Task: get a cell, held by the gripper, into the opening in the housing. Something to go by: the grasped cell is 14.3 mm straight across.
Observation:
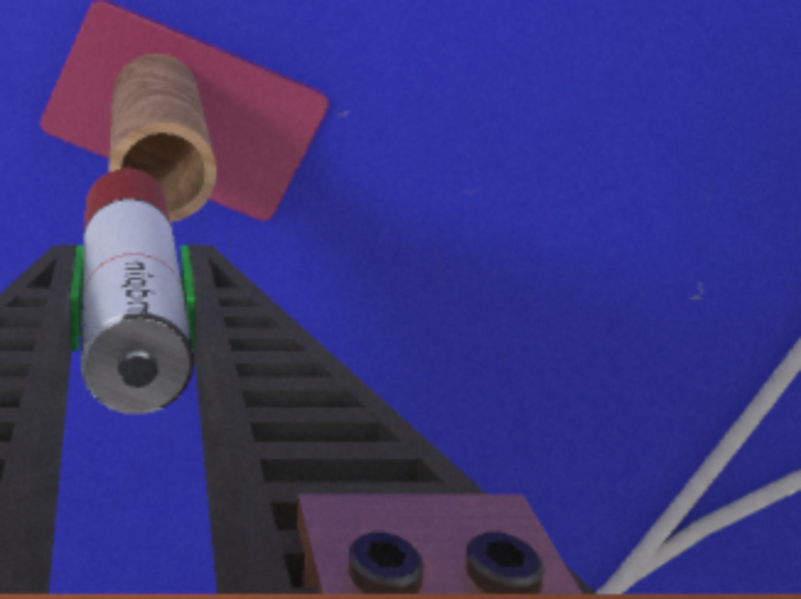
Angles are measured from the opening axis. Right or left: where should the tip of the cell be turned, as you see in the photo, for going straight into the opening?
right
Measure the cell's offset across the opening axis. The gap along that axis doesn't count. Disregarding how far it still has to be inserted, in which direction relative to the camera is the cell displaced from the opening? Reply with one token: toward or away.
toward
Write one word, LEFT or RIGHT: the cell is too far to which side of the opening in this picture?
LEFT
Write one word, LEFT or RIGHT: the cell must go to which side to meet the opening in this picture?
RIGHT
